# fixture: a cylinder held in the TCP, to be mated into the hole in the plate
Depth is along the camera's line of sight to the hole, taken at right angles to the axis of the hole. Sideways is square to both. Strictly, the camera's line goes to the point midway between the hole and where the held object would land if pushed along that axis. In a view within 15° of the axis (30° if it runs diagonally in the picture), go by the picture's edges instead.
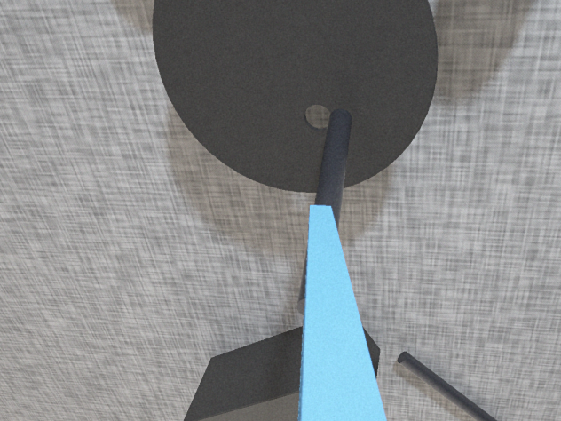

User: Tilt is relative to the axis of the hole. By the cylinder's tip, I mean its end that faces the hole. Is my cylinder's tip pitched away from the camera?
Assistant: No.
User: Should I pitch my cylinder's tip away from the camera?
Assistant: Yes.
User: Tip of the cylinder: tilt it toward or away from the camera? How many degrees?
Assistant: Away, 6°
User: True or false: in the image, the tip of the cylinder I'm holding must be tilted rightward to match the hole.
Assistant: True
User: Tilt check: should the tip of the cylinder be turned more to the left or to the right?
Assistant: right
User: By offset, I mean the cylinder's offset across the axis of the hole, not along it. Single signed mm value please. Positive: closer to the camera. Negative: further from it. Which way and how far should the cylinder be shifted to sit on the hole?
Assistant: -5
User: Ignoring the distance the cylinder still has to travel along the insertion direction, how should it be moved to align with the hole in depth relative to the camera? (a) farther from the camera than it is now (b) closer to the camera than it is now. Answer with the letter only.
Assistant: a
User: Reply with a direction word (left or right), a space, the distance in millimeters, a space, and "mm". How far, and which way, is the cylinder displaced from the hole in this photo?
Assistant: right 6 mm
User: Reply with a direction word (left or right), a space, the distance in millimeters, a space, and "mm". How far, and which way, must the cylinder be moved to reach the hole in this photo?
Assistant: left 6 mm
